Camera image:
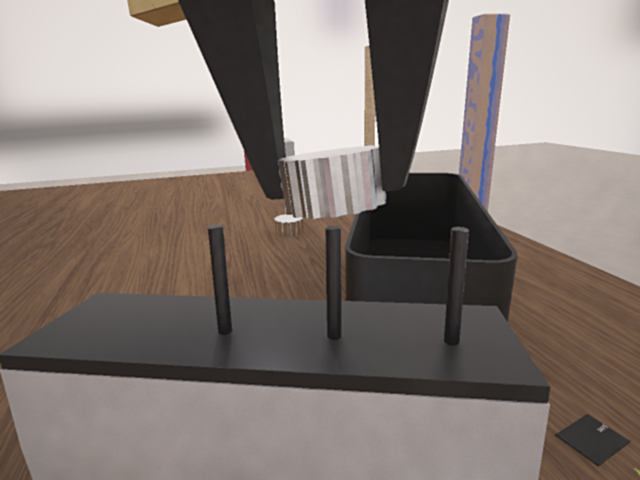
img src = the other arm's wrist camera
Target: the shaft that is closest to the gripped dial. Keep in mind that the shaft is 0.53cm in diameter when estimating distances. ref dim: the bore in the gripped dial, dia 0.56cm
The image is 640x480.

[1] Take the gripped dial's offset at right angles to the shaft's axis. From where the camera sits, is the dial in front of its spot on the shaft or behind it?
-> behind
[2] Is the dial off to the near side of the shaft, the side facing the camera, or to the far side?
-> far
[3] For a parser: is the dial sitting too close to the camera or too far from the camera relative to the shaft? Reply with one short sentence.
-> It is too far from the camera.
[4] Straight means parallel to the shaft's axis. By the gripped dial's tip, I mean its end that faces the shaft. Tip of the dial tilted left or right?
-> Right
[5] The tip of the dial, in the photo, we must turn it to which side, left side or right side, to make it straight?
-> left
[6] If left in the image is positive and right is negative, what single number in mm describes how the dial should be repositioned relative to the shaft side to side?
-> +1.0 mm
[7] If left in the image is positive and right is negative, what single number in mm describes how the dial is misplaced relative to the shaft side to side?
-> -1.0 mm
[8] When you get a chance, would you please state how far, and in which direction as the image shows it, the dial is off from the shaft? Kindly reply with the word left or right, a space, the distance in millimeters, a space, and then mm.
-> right 1.0 mm
